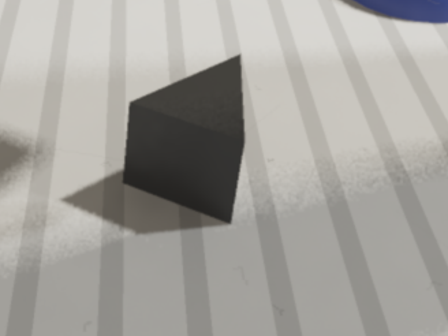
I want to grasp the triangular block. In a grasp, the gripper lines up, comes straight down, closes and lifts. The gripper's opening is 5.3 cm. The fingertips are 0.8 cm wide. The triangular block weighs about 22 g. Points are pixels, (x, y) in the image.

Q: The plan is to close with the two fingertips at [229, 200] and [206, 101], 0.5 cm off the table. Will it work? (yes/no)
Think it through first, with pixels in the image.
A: Way in: a finger hits the triangular block at [244, 131].
Answer: no
